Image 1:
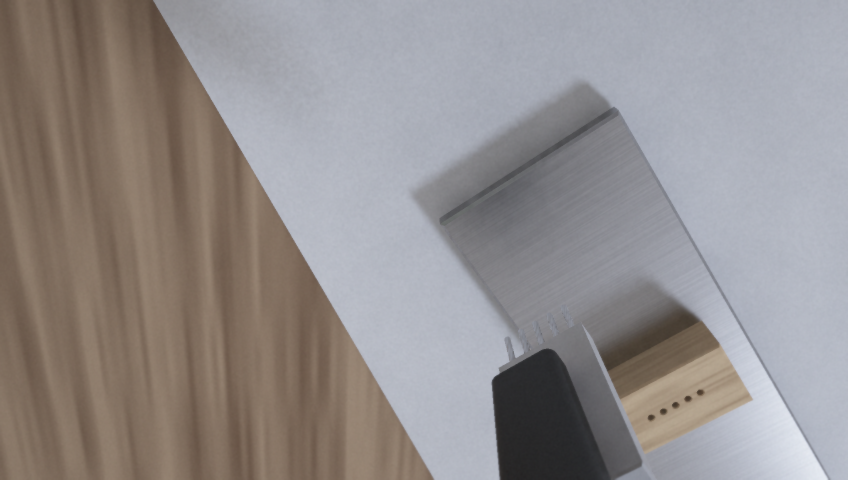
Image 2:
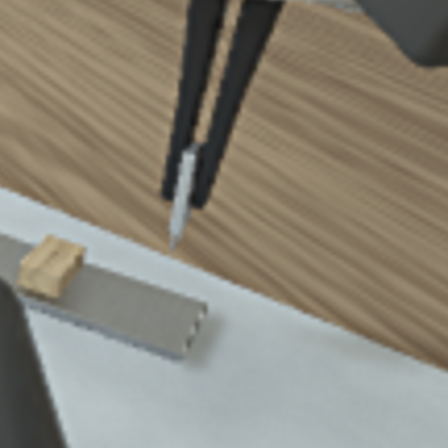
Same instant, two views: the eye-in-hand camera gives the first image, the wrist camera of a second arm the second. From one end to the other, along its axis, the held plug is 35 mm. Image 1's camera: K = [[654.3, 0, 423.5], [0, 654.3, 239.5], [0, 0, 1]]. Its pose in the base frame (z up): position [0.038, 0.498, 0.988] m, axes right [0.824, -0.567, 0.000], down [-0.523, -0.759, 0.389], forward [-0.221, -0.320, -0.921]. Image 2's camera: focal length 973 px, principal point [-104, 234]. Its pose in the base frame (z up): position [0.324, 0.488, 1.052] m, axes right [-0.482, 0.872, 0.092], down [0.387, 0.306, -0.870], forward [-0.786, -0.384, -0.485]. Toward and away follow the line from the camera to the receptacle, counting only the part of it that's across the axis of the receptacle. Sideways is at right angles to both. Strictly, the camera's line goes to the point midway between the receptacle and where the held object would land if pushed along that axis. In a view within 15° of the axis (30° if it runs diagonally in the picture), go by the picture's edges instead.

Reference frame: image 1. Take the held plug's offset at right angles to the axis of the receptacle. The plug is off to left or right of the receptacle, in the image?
Left

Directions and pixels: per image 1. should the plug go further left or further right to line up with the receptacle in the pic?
further right

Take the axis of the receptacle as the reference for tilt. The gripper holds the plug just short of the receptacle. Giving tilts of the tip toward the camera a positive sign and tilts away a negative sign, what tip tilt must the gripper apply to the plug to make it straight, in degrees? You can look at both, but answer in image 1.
-3°

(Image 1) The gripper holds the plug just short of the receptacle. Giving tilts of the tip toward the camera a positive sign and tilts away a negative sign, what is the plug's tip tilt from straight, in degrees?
+3°

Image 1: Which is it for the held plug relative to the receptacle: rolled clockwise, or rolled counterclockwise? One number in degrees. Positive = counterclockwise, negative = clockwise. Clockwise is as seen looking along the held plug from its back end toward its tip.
0

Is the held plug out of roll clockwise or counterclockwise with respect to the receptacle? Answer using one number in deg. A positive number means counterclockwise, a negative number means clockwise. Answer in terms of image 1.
0

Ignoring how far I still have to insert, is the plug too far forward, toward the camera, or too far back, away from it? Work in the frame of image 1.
It's too far forward.

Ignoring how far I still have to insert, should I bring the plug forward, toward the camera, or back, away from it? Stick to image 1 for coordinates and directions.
I should bring it back.
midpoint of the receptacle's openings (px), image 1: [675, 405]
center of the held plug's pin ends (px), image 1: [535, 323]
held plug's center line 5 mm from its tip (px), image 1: [541, 341]
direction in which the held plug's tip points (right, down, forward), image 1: [-0.03, -0.44, 0.90]
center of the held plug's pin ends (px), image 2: [175, 245]
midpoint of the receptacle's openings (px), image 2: [54, 254]
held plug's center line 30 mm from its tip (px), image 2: [191, 162]
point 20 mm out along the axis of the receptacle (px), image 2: [64, 203]
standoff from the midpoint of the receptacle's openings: 12.0 mm
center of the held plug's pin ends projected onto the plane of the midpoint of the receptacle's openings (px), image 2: [167, 276]
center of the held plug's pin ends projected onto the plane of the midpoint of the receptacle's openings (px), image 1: [524, 288]

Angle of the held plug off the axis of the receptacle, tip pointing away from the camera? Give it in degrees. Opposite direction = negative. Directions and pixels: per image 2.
-1
